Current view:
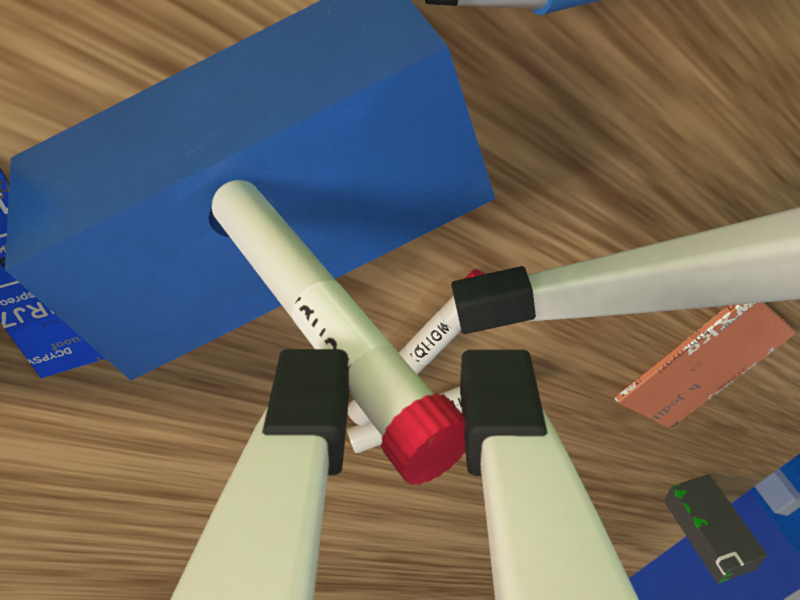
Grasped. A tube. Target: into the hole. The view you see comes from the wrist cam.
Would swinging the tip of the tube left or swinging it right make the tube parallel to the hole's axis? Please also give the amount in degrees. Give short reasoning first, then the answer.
Tip at (233, 199)
50 mm back along its center line: (378, 378)
If it were straight, that would be at (295, 409)
The difference has a component of 89.1 px right
At about 7.08 px/mm, that's 89.1 / 7.08 = 12.6 mm
Its back end leans asin(12.6 / 50) = 15° that way, so its tip points left
Answer: 15° right
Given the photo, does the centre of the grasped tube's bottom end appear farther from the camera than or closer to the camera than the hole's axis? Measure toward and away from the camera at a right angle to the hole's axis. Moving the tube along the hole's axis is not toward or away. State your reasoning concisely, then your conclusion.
Tip at (233, 199), hole at (236, 216)
Gap along the axis ≈ 1.2 mm
Pushed straight in, it lands at (232, 196)
Its miss has a component of 20.4 px closer to the camera
Scale that way ≈ 4.32 px/mm
Offset = 20.4 / 4.32 = 4.7 mm
Answer: Closer
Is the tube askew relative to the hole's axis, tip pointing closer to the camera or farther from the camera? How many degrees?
1° closer
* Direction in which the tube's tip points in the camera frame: [-0.55, -0.60, 0.59]
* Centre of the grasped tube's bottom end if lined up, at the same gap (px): (237, 219)
